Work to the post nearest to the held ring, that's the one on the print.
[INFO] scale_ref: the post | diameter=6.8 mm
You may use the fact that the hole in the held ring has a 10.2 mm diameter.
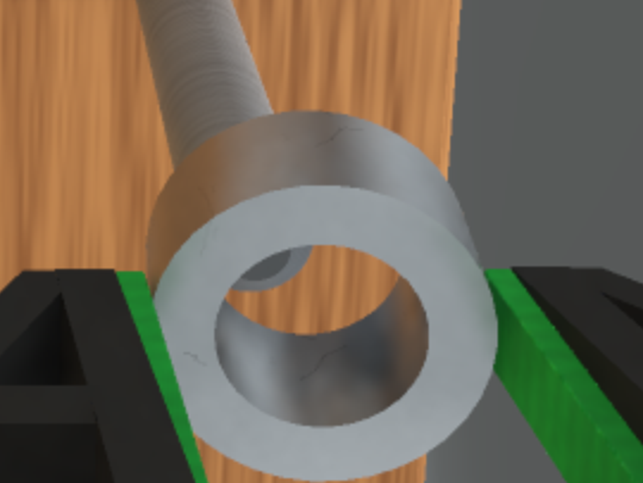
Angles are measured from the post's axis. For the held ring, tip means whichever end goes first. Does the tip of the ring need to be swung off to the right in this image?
No.
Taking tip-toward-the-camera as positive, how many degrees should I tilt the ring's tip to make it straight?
-2 degrees
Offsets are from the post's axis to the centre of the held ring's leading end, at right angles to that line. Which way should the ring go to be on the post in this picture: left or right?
left
